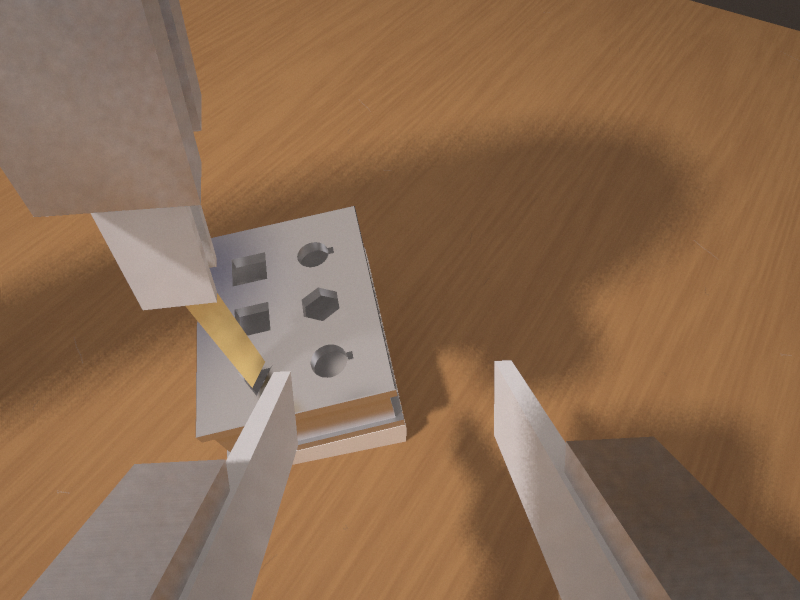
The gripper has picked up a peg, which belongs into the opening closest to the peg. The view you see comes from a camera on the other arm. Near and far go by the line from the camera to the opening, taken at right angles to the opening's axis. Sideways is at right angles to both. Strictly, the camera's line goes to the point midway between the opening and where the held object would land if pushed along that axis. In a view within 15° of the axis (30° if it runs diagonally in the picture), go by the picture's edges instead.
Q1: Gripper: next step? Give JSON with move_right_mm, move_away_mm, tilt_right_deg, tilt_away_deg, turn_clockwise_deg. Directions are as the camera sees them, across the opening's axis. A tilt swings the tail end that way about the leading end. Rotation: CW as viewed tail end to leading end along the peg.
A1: {"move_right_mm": 0.0, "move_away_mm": -0.1, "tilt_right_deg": 0, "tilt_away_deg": 0, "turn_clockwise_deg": 0}
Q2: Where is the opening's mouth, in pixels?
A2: (255, 378)
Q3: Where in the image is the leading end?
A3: (251, 372)
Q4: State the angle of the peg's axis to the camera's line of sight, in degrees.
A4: 33
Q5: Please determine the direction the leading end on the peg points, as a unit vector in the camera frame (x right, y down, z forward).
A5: [0.10, 0.54, 0.83]
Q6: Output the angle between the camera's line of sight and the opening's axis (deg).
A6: 33
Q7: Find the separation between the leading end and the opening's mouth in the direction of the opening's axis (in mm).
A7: 5
